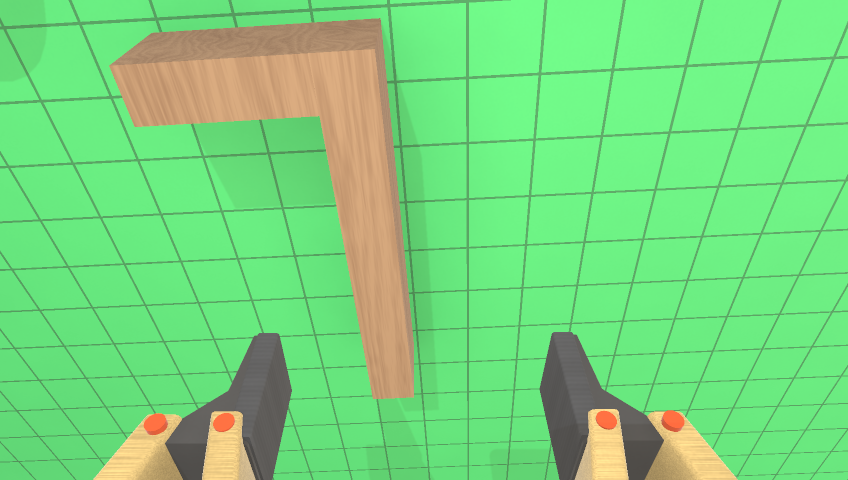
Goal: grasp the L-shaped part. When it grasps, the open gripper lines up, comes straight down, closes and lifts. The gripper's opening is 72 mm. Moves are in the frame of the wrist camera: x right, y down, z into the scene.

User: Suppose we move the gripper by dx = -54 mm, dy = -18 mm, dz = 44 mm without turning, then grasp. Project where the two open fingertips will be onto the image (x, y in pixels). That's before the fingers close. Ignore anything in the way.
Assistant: (168, 284) and (368, 284)

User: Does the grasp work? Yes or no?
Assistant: No

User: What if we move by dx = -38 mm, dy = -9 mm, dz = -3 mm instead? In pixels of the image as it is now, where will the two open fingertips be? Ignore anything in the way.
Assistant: (141, 331) and (406, 330)
